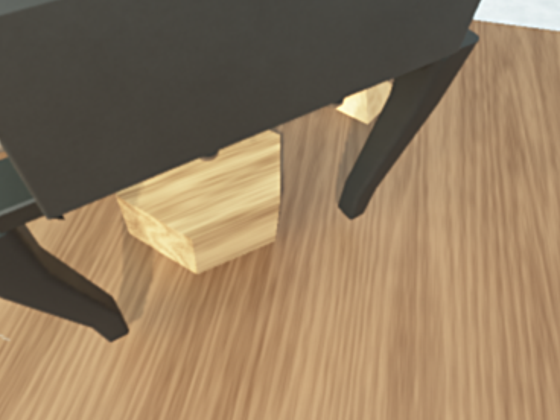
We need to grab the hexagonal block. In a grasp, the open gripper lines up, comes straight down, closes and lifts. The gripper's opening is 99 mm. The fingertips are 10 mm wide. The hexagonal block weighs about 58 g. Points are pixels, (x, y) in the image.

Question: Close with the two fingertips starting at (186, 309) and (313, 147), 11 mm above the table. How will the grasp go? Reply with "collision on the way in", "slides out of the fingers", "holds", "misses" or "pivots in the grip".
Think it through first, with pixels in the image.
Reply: Way in: clear.
The fingers overlap it by 16 mm from their tips.
They meet a corner or a slope.
That's too steep for friction to hold.
Answer: slides out of the fingers
